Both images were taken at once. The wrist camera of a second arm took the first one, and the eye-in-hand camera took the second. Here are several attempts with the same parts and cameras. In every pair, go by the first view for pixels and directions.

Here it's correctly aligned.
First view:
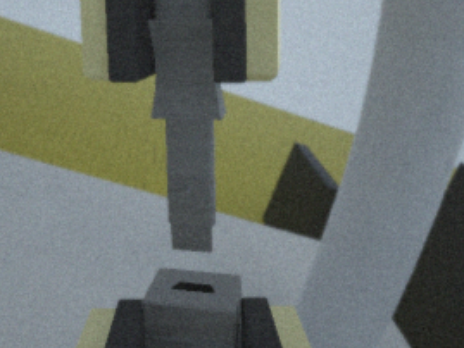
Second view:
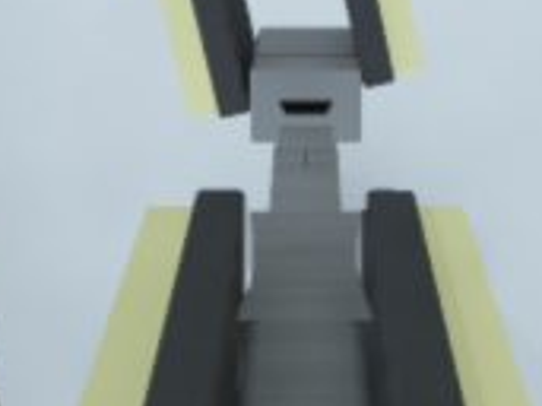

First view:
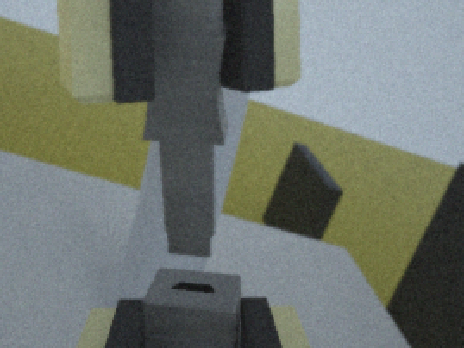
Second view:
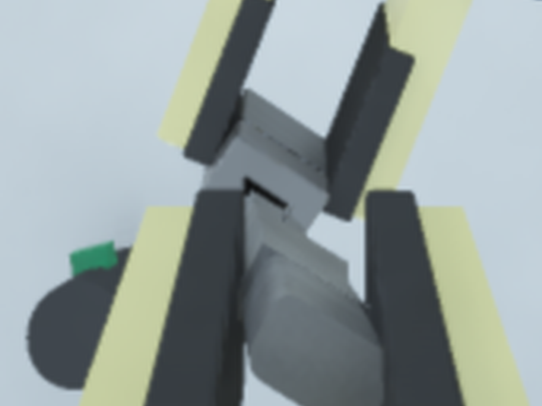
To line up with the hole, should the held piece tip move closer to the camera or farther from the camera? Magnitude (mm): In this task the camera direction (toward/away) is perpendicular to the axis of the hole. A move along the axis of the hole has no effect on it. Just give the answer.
Farther, 3.2 mm
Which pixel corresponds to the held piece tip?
x=190, y=251
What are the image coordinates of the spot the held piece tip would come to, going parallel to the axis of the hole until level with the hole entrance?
x=191, y=296

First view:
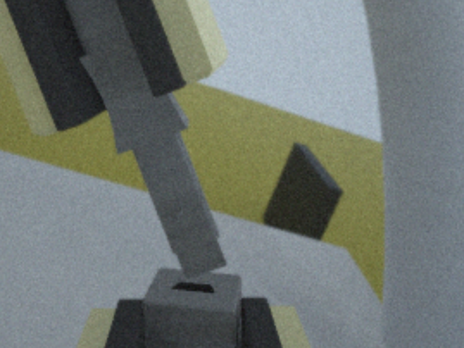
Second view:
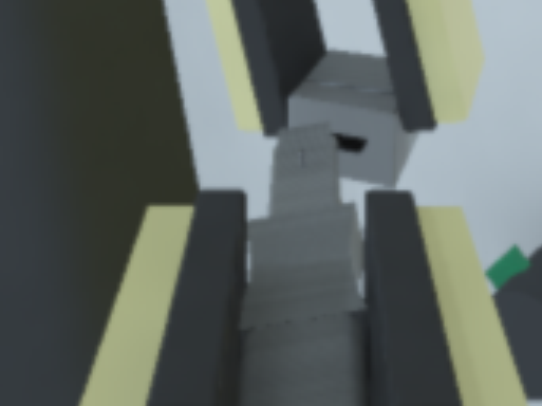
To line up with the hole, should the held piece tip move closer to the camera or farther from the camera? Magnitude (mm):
Farther, 5.4 mm
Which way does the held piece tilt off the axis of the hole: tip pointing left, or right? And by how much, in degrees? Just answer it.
Right, 20 degrees
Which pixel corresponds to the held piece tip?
x=206, y=269
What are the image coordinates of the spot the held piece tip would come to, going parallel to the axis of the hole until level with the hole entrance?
x=207, y=302

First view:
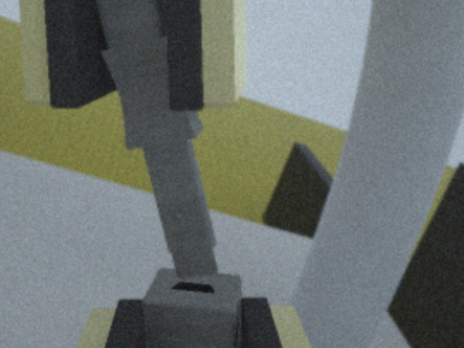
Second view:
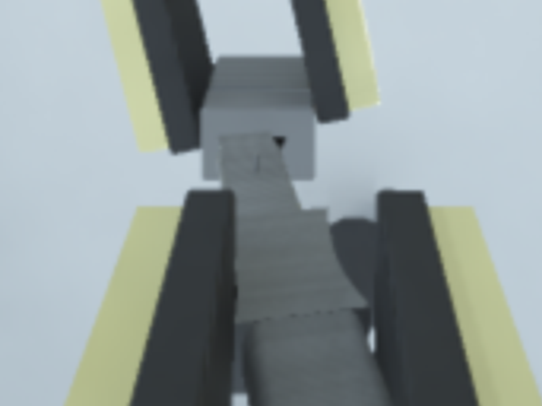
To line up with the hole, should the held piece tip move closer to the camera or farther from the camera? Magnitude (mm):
Farther, 4.2 mm
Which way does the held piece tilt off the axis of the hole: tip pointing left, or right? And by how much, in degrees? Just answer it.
Right, 12 degrees
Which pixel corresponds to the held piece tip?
x=198, y=273
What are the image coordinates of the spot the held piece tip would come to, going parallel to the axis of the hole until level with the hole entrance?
x=199, y=299

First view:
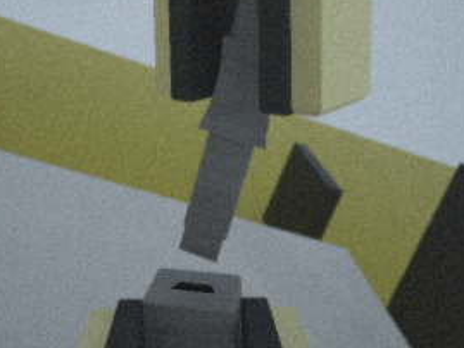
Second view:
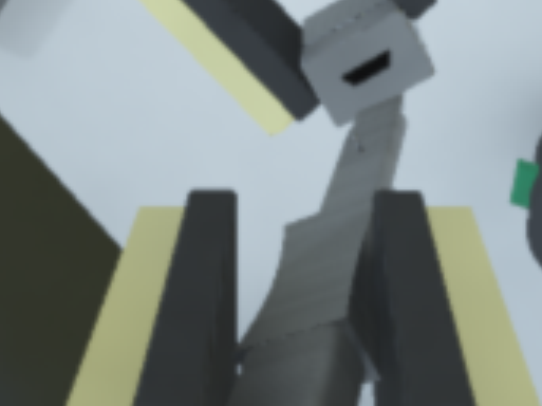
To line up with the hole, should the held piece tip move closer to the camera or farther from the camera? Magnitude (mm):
Closer, 4.5 mm
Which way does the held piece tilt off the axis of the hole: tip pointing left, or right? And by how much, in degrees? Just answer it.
Left, 16 degrees
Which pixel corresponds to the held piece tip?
x=198, y=253
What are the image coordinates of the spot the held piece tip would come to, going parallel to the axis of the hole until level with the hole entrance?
x=198, y=275

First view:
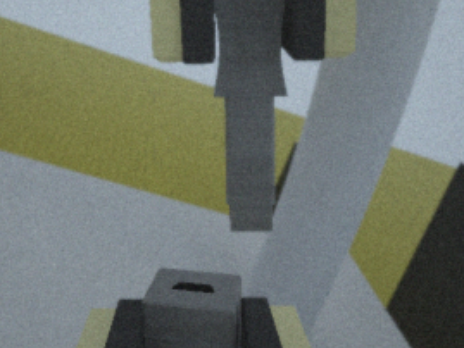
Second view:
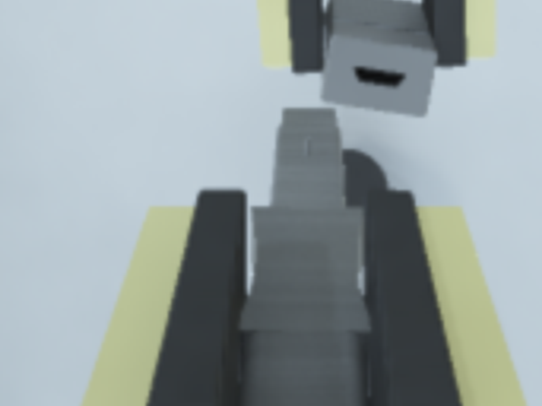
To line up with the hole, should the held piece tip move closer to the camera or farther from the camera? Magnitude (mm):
Farther, 0.4 mm
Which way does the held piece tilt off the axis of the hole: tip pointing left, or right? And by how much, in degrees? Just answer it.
0 degrees
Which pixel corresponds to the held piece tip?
x=251, y=229
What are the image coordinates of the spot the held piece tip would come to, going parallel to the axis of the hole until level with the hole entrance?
x=251, y=288
